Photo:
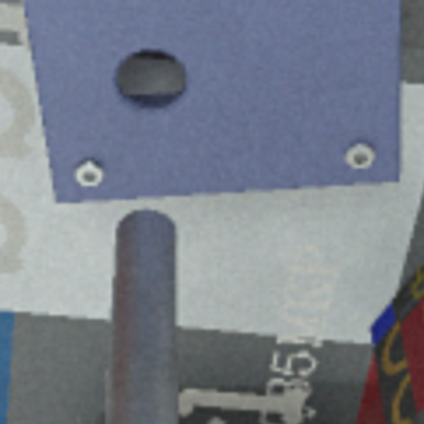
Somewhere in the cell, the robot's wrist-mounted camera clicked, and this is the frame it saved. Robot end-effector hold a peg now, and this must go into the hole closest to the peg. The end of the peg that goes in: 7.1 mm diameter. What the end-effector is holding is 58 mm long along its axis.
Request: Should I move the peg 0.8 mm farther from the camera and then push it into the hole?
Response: Not yet. That move goes the wrong way. Shift the peg 0.8 mm closer to the camera. Then slide it straight in.
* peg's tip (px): (146, 234)
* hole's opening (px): (151, 82)
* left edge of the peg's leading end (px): (115, 233)
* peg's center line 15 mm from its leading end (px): (144, 321)
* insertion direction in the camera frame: [0.04, -0.57, 0.82]
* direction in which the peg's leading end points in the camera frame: [0.03, -0.57, 0.82]
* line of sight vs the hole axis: 31.5°
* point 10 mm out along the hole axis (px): (150, 123)
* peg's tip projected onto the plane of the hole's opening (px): (151, 87)
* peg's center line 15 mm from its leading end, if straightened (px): (143, 321)
